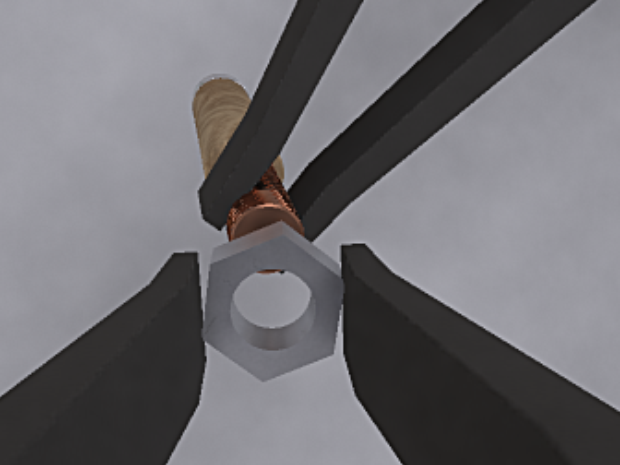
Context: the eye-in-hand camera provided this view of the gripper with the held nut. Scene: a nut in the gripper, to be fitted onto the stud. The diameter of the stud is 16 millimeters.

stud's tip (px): (267, 240)
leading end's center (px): (271, 290)
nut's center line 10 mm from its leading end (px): (272, 304)
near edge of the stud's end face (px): (257, 208)
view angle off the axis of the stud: 20.6°
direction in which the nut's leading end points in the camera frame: [-0.04, -0.30, 0.95]
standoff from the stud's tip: 7 mm
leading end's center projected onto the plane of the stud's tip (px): (268, 278)
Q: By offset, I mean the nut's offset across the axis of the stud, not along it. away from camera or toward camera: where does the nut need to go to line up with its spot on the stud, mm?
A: toward camera, 8 mm
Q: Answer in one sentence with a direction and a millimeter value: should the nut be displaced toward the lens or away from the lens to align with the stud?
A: It should be displaced 8 mm toward the lens.
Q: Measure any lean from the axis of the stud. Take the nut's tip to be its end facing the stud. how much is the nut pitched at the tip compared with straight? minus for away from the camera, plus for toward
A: -8.4°
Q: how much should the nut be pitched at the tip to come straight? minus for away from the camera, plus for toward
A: +8.4°
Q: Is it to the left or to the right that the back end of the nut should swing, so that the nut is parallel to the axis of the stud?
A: right
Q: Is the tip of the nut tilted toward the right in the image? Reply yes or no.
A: yes
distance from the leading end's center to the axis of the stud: 9 mm
